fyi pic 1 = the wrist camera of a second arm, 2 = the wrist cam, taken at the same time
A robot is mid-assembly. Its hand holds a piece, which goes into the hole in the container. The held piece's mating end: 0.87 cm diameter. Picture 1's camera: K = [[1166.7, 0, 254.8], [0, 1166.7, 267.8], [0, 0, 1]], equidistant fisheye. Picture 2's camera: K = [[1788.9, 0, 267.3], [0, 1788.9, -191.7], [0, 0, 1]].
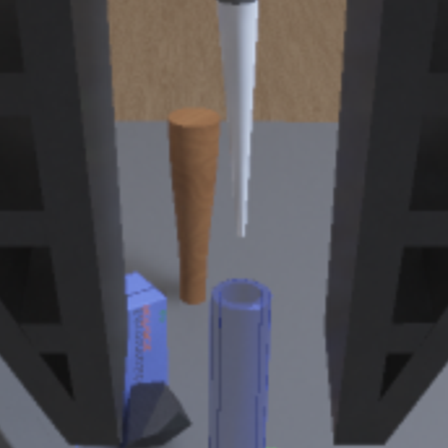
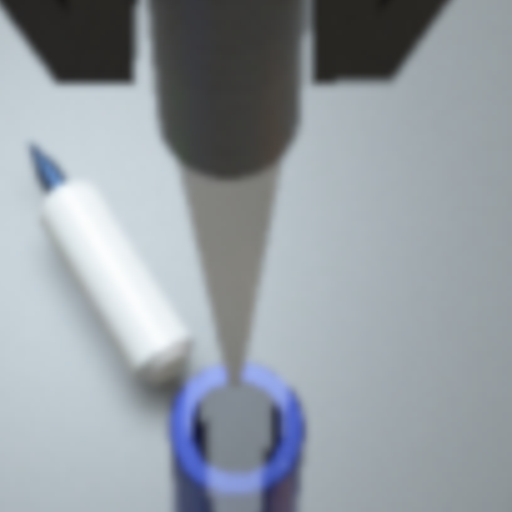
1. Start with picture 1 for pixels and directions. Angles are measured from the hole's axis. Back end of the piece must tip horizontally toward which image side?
Right
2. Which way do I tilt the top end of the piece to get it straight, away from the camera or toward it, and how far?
Toward the camera, 2 degrees
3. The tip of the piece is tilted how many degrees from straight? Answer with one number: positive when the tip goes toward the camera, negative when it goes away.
+2°
